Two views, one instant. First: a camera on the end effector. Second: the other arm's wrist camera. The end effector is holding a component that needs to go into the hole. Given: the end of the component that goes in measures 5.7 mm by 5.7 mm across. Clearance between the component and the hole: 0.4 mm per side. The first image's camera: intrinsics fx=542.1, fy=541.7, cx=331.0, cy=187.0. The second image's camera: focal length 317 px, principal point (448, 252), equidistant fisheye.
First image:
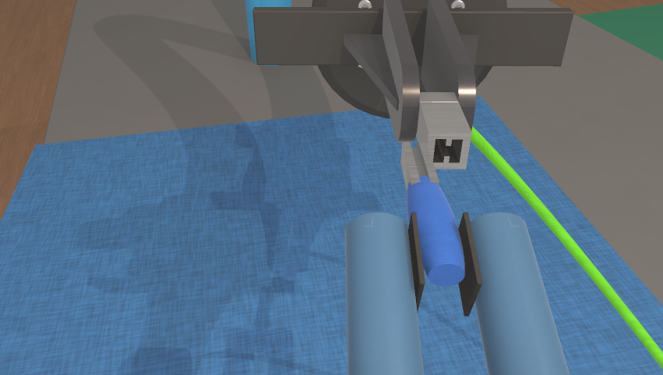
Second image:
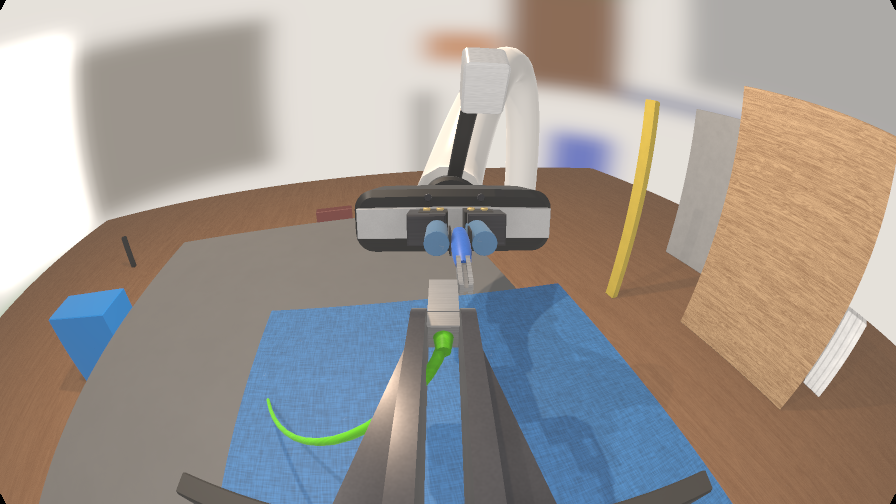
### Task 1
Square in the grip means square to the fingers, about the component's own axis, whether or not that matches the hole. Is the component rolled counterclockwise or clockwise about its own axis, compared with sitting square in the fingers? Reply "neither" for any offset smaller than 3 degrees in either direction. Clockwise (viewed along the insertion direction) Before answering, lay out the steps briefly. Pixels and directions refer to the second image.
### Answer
Across its leading end, its midline runs from (459, 290) to (472, 289)
Square in the fingers, that would run from (459, 290) to (472, 289)
So it's rolled about 0°
Final answer: neither
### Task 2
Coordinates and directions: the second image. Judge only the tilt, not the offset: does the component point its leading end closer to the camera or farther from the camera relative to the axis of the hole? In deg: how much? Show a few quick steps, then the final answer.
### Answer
Leading end at (466, 289)
30 mm back along its center line: (461, 247)
If it were straight, that would be at (462, 248)
The difference has a component of 1.4 px closer to the camera
At about 1.91 px/mm, that's 1.4 / 1.91 = 0.7 mm
Its rear end leans asin(0.7 / 30) = 1° that way, so its leading end points farther from the camera
Final answer: Farther, 1 degree
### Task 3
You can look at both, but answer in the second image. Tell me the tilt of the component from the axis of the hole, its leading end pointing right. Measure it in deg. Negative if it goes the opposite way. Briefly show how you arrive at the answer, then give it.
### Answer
Leading end at (466, 289)
30 mm back along its center line: (461, 247)
If it were straight, that would be at (462, 248)
The difference has a component of 0.8 px left
At about 2.21 px/mm, that's 0.8 / 2.21 = 0.4 mm
Its rear end leans asin(0.4 / 30) = 1° that way, so its leading end points right
Final answer: 1
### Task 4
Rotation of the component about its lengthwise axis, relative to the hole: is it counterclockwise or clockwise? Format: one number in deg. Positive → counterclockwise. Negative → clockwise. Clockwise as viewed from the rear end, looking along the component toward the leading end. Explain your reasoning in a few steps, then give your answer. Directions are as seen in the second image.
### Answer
Across its leading end, its midline runs from (459, 290) to (472, 289)
Matched to the hole, that would run from (459, 290) to (472, 289)
So it's rolled about 0°
Final answer: 0
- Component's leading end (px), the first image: (412, 150)
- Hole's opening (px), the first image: (447, 151)
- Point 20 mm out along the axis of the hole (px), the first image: (463, 197)
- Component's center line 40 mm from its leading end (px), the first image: (441, 256)
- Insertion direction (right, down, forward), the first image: [0.01, -0.55, 0.84]
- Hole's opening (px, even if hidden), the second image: (443, 290)
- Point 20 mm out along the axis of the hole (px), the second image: (443, 261)
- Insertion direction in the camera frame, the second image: [0.01, 0.52, -0.86]
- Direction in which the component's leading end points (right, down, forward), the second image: [0.03, 0.54, -0.84]
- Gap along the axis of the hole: 0.2 mm
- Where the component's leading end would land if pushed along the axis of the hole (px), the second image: (466, 290)
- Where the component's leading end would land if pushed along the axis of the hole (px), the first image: (412, 150)
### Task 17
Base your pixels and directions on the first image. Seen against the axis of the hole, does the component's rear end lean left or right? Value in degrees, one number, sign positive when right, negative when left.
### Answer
1
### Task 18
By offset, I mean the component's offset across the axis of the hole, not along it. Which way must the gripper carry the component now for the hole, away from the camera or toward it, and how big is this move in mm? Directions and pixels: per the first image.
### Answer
Away from the camera, 2.9 mm.
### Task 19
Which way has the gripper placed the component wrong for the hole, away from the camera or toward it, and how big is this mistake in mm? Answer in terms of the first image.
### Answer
Toward the camera, 2.9 mm.
